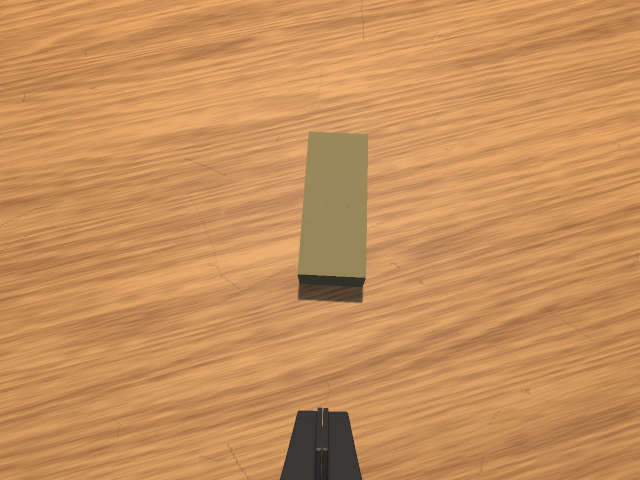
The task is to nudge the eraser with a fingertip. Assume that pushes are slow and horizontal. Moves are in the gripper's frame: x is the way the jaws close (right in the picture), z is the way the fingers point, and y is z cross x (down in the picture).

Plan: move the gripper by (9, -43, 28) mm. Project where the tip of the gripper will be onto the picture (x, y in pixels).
(355, 249)

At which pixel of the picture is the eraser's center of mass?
(334, 206)

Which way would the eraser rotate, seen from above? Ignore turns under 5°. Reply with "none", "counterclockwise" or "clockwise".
counterclockwise

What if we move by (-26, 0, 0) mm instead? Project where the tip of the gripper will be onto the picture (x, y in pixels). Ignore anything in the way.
(228, 423)

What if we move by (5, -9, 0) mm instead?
(342, 395)

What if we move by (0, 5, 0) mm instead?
(322, 443)
